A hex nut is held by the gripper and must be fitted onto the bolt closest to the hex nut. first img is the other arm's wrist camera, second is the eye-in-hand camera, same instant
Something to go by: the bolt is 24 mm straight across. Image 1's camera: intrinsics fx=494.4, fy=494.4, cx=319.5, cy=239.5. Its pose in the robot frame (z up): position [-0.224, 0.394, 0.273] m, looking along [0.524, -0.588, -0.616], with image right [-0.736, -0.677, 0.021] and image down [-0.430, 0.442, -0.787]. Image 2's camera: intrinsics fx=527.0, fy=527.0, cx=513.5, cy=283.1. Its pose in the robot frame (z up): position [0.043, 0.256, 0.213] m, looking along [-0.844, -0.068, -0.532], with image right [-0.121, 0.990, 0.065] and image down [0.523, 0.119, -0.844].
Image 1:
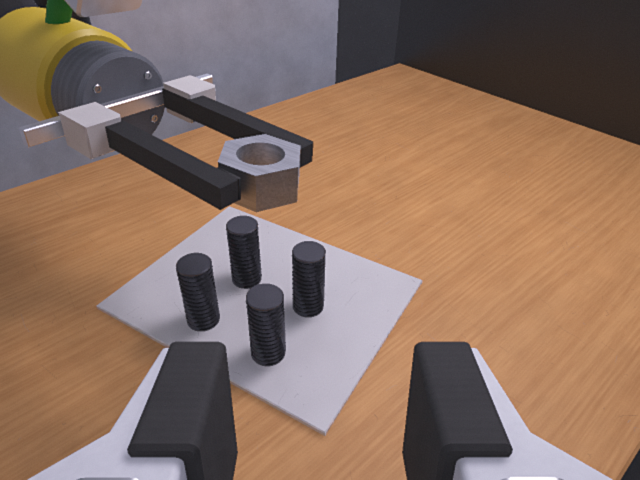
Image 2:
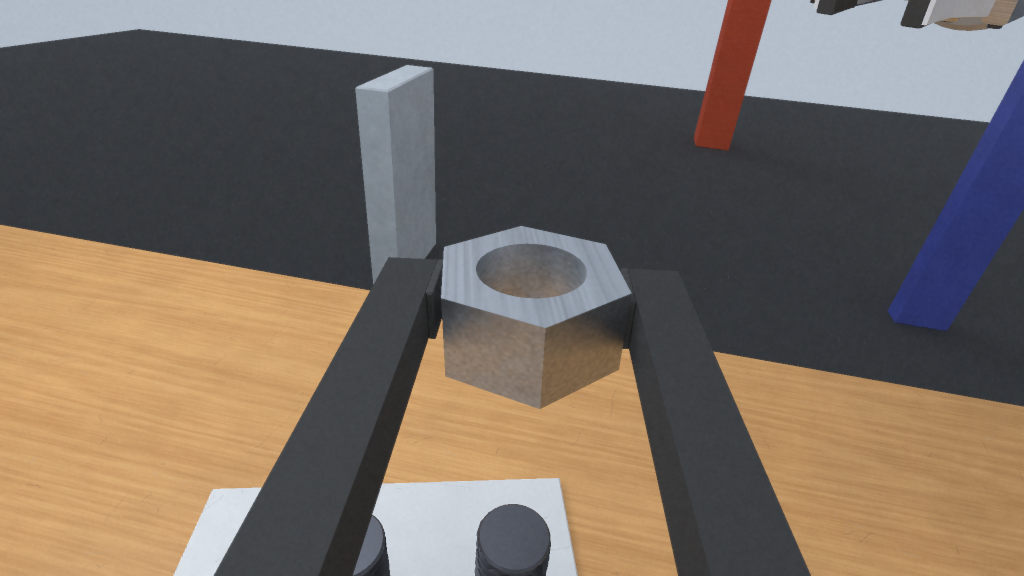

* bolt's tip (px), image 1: (264, 295)
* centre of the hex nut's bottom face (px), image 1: (261, 188)
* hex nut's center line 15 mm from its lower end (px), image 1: (260, 163)
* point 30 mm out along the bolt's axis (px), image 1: (262, 258)
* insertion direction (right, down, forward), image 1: [-0.02, 0.79, 0.62]
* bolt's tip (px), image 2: (514, 535)
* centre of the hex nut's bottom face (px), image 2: (527, 343)
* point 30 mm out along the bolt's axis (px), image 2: (521, 472)
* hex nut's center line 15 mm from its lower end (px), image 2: (530, 289)
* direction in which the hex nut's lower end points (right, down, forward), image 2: [-0.03, 0.86, 0.51]
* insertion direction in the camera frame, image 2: [-0.06, 0.84, 0.53]
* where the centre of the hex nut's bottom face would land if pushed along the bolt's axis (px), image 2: (508, 532)
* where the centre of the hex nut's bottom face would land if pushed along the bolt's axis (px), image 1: (267, 294)

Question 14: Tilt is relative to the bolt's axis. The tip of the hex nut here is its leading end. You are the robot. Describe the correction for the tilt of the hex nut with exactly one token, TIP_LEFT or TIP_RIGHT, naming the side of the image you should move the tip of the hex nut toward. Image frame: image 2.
TIP_LEFT

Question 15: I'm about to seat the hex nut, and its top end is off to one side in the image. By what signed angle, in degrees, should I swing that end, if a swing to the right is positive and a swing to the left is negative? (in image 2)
2°

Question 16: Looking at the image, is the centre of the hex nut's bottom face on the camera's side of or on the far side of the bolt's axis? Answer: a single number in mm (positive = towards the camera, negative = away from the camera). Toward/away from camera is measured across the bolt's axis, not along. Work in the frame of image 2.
-0.6

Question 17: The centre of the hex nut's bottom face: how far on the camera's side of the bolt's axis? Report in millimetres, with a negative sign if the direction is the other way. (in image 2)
-0.6

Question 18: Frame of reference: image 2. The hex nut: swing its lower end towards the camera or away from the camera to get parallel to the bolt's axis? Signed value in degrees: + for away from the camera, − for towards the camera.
1

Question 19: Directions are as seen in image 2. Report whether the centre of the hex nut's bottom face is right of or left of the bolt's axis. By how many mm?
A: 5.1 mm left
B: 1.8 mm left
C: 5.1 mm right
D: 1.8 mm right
B

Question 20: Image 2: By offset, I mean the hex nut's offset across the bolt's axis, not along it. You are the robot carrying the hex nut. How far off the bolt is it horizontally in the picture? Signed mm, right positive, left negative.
-1.8 mm

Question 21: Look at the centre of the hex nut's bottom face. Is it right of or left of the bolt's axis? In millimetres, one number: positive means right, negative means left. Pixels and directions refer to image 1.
1.8
